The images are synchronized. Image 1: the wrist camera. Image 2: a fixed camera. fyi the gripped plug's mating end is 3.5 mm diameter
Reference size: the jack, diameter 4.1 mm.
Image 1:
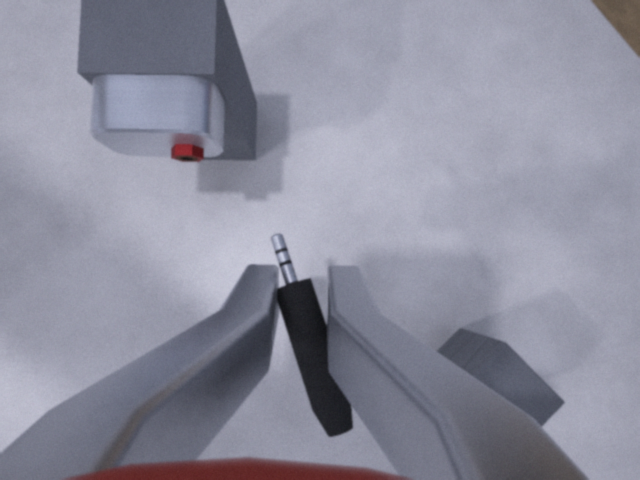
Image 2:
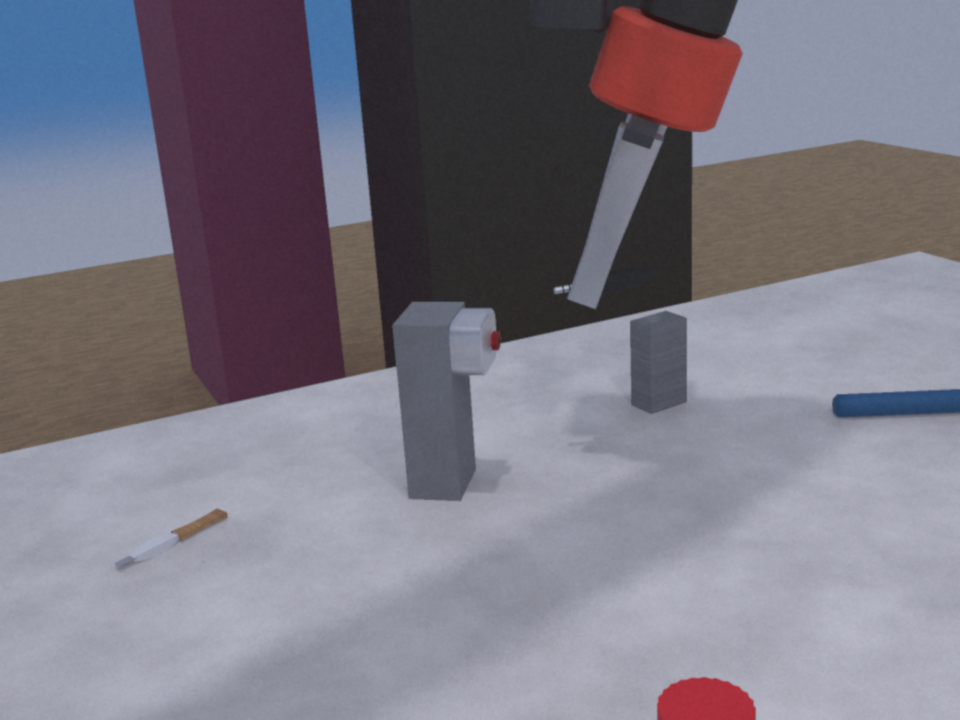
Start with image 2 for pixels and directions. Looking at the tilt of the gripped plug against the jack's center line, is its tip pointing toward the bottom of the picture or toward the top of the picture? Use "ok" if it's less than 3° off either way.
Down
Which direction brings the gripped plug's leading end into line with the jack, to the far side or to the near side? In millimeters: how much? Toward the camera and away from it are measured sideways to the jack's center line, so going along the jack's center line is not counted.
Near side, 22.2 mm
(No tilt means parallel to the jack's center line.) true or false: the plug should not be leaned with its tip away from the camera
false
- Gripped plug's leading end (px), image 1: (276, 234)
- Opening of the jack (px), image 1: (187, 158)
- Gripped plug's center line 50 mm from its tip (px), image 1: (337, 420)
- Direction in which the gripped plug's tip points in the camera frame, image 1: [-0.32, -0.93, 0.16]
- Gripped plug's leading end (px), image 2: (554, 290)
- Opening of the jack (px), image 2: (499, 340)
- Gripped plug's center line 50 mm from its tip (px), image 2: (646, 274)
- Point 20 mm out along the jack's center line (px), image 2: (537, 341)
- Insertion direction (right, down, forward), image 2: [-0.98, -0.01, 0.21]
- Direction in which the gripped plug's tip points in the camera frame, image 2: [-0.98, 0.18, -0.07]
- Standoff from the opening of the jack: 25.0 mm
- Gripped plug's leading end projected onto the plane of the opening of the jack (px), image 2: (507, 290)
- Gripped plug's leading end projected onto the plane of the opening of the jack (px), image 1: (278, 143)
